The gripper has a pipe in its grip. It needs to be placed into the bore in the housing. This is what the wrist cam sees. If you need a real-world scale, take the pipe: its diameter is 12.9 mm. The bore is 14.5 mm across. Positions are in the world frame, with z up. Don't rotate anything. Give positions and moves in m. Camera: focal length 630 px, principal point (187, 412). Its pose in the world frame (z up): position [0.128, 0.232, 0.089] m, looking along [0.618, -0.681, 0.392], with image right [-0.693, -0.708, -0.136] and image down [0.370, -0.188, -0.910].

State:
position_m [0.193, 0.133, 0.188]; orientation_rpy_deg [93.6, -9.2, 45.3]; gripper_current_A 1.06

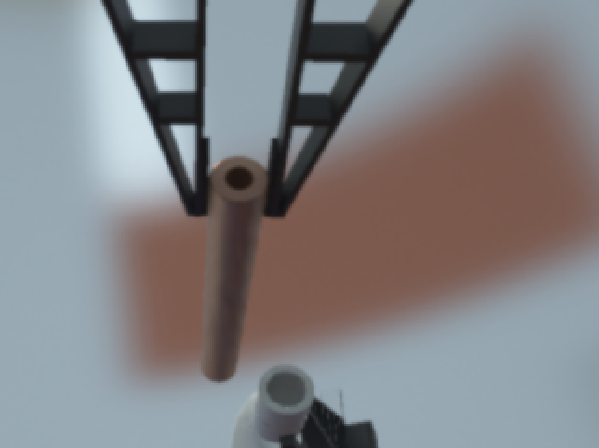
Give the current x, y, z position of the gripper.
[0.193, 0.133, 0.188]
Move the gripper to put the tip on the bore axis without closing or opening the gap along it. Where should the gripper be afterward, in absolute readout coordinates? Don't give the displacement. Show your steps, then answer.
Now at [0.193, 0.133, 0.188]
Move by [-0.018, -0.018, -0.006]
x: 0.193 - 0.018 = 0.175
y: 0.133 - 0.018 = 0.115
z: 0.188 - 0.006 = 0.182
So: [0.175, 0.115, 0.182]
